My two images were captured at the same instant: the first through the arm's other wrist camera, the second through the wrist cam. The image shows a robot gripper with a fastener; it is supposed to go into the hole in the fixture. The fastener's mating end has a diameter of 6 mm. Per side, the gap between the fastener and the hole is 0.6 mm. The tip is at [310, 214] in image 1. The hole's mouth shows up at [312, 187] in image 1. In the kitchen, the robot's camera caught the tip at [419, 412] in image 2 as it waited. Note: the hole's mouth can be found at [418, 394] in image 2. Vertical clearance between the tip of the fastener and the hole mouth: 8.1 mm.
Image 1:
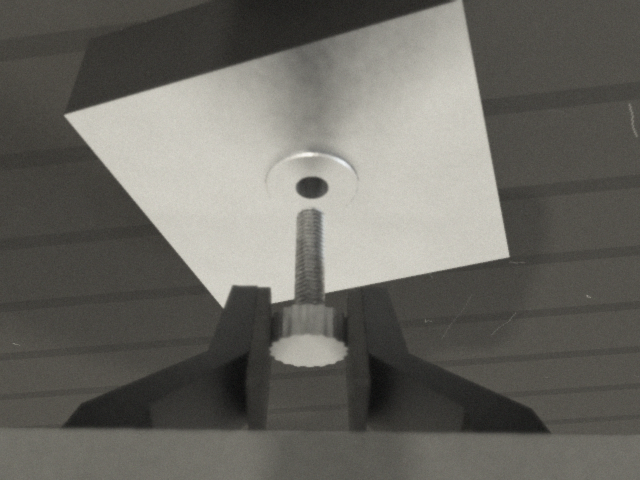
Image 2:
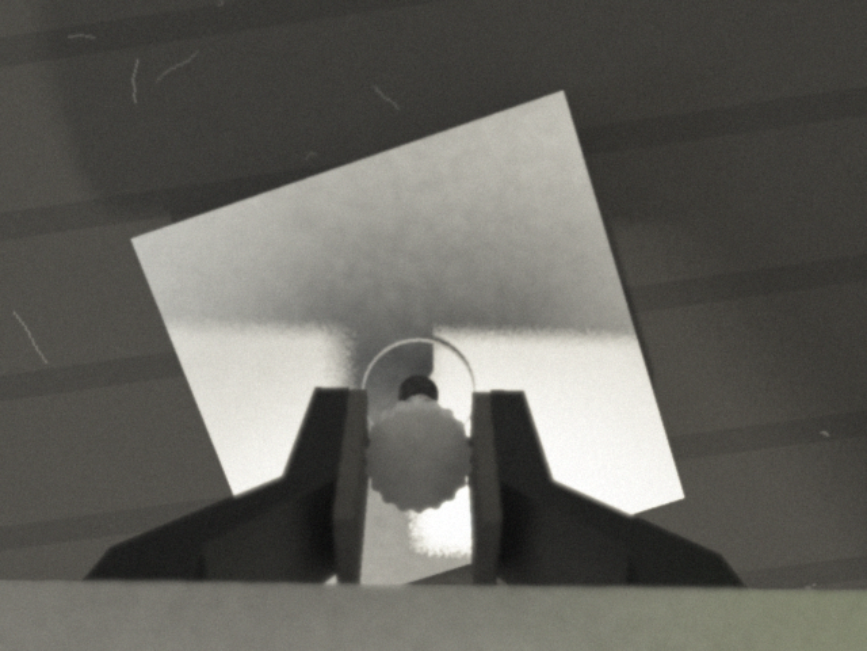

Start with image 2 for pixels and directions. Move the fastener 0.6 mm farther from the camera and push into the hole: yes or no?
No. That move goes the wrong way. Swing the fastener's back end 5 degrees farther from the camera, pivoting on its tip. Move the fastener 0.6 mm closer to the camera. Then push it straight in.
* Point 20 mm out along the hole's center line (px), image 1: [312, 263]
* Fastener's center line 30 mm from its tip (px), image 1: [308, 350]
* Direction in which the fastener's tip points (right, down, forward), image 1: [0.01, -0.84, 0.55]
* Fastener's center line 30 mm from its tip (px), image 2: [418, 460]
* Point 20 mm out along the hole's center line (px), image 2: [415, 431]
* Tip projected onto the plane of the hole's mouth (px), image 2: [420, 398]
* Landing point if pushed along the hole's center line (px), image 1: [310, 185]
